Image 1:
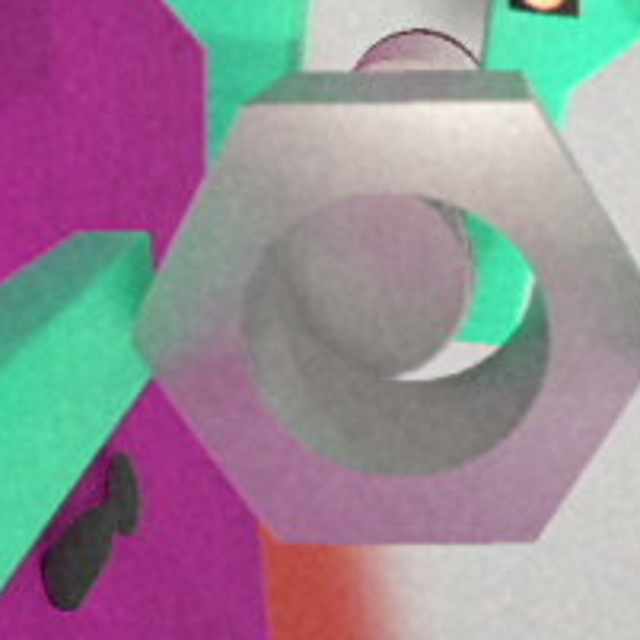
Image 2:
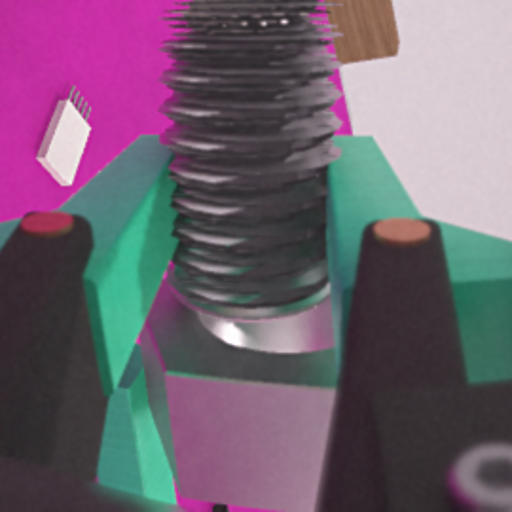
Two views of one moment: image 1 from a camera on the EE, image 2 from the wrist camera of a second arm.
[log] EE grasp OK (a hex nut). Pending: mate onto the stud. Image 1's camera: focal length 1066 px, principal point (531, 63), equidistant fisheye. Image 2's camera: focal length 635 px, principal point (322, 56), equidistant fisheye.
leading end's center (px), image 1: (408, 265)
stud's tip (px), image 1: (356, 281)
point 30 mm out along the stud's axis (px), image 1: (314, 410)
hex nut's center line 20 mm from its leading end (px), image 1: (393, 340)
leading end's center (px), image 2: (288, 304)
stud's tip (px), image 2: (253, 284)
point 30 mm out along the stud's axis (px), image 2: (259, 446)
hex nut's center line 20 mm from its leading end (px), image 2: (290, 418)
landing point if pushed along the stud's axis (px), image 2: (288, 294)
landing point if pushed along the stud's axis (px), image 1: (409, 260)

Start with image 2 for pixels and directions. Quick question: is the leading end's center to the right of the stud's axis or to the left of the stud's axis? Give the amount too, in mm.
right, 4.8 mm

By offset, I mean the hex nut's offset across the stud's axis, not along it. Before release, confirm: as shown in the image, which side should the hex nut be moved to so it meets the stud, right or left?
Left

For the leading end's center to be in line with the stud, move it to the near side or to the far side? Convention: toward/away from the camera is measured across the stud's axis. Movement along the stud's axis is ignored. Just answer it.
far side

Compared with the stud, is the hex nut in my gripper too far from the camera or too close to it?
It's too close to the camera.
